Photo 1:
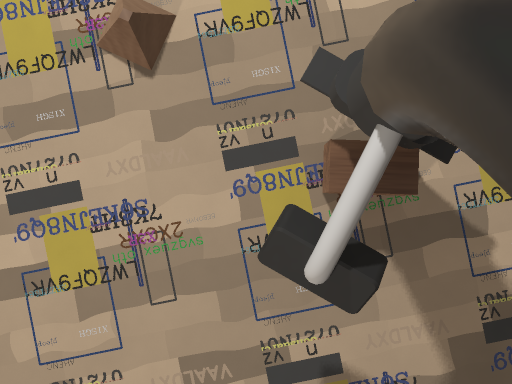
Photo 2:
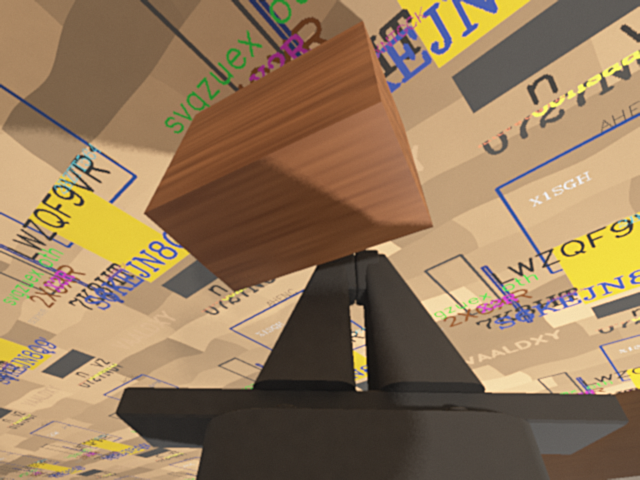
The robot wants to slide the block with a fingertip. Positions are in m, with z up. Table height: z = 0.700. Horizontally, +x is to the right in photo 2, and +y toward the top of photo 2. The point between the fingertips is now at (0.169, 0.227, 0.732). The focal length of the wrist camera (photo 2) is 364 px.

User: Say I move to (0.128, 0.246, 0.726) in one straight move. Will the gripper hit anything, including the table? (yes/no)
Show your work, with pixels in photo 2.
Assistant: Path of the gripper's tip: (353, 258) to (219, 199)
Height above the table: 0.032 m to 0.026 m
After 0.007 m, a finger hits the block at (283, 275).
Answer: yes

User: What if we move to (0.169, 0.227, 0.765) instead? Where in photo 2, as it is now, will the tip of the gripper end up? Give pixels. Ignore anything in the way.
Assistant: (359, 351)
